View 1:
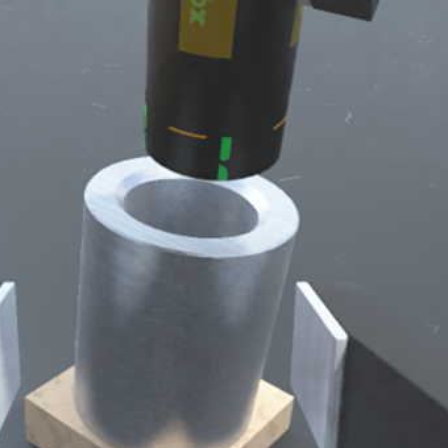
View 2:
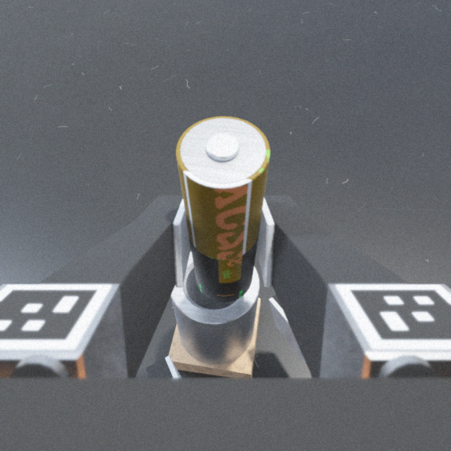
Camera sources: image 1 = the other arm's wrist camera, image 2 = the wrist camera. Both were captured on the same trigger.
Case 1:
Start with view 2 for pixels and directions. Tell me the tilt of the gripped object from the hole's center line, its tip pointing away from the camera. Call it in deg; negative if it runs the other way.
8
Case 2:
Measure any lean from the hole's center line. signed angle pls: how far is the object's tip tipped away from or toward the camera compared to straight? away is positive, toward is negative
+8°
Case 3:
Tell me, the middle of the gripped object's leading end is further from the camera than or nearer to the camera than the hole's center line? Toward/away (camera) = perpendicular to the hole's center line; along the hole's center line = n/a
nearer
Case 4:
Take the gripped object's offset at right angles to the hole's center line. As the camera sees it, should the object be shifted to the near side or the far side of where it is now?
the far side
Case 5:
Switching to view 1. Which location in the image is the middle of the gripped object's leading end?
(211, 146)
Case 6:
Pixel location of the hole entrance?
(192, 199)
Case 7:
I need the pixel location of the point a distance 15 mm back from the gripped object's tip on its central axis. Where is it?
(221, 50)
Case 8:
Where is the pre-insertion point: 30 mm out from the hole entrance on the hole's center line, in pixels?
(220, 14)
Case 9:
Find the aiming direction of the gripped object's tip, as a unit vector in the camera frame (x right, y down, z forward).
[-0.04, 0.74, 0.68]
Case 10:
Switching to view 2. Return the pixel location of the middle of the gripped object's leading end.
(224, 275)
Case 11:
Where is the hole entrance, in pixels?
(214, 281)
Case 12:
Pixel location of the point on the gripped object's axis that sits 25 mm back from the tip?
(223, 244)
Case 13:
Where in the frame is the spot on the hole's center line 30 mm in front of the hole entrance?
(213, 236)
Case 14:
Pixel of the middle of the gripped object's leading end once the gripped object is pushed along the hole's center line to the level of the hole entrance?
(224, 291)
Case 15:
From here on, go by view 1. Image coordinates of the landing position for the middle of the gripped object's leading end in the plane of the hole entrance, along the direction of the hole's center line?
(200, 216)
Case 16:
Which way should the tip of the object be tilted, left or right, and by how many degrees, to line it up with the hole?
Left, 3 degrees
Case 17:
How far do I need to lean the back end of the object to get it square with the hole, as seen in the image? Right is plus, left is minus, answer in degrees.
3°
